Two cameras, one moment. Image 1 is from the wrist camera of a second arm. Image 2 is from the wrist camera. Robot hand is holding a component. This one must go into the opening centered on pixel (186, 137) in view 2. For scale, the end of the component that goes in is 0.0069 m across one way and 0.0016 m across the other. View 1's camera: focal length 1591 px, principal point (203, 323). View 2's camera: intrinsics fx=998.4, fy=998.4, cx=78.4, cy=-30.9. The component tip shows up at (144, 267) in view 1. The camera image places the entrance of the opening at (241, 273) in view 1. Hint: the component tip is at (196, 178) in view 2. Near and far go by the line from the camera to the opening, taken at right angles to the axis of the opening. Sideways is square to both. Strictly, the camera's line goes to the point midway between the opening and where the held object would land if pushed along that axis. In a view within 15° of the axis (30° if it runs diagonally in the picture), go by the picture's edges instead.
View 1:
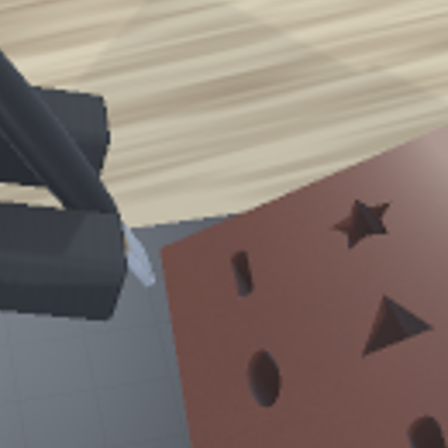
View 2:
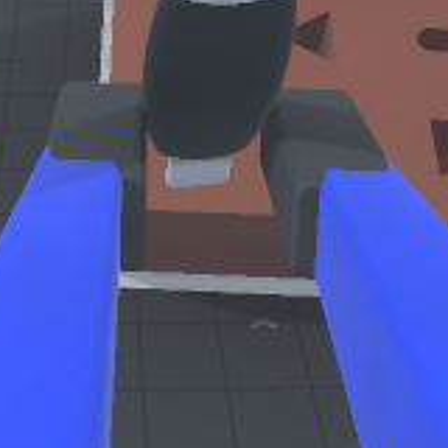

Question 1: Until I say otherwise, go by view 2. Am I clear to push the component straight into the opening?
Not yet. Tilt the component's tail end 2° farther from the camera, pivoting on its leading end. Twist it 8° clockwise, as seen from its tail end. Shift the component 1.8 mm left and 9.2 mm farther from the camera. Then slide it straight in.
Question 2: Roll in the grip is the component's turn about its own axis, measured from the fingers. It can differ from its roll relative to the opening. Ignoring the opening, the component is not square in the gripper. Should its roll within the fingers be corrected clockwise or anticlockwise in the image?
Clockwise
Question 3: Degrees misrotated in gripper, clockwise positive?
-8°
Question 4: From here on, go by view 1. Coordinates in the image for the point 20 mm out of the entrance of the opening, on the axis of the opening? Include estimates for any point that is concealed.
(170, 163)
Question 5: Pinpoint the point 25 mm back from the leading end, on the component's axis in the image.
(32, 129)
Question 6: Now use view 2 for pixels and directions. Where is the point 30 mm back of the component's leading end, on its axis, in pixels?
(219, 42)
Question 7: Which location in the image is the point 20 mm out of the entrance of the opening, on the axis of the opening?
(195, 50)
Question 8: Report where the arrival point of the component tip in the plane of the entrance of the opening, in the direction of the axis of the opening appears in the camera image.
(193, 207)
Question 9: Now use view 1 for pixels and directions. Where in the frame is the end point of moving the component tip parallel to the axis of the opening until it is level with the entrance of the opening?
(172, 306)
